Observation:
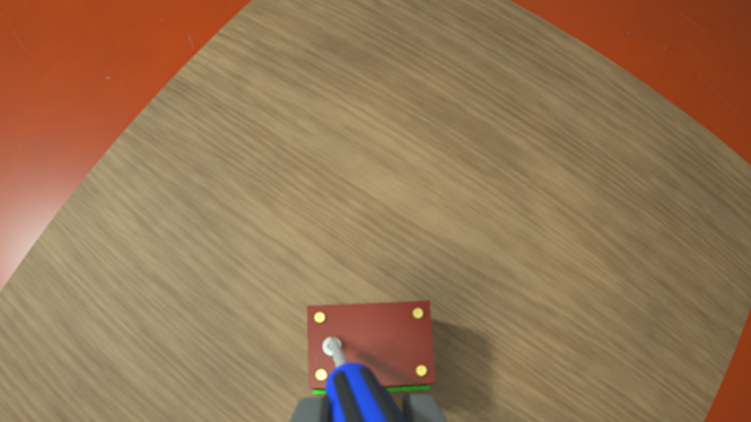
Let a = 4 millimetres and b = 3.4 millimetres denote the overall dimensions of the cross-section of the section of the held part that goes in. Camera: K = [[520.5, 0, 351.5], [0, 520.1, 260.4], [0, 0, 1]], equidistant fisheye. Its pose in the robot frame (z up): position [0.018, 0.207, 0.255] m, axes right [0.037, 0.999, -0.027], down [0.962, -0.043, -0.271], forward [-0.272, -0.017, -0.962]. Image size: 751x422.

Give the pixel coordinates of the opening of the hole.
[332, 346]
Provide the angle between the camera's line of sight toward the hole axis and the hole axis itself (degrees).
7.3°
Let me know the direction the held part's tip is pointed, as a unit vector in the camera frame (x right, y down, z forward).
[-0.11, -0.04, 0.99]
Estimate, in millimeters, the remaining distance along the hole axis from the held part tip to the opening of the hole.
Unclear when looking along the axis: roughly 0 to 15 mm. A look from the side would help.
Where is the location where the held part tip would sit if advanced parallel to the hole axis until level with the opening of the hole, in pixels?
[334, 344]
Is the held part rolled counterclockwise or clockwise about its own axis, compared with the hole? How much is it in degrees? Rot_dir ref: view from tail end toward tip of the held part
Hard to tell from this view: probably between 10.0° clockwise and 18.0° counterclockwise. I'd look again from closer, or from another side.
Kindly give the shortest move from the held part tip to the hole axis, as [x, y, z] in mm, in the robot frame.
[0.7, -0.9, 0.0]
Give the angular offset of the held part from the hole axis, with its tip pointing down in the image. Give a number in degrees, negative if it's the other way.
-17.8
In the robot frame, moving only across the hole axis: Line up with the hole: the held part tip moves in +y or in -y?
-y
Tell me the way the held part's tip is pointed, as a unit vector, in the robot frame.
[-0.31, -0.13, -0.94]
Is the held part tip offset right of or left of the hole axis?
Right
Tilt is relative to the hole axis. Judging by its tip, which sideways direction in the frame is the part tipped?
Left
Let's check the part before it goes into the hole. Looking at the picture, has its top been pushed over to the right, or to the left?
Right
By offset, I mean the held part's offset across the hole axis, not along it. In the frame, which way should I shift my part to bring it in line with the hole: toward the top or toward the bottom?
bottom
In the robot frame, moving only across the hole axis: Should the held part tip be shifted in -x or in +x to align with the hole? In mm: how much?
+x, 0.7 mm
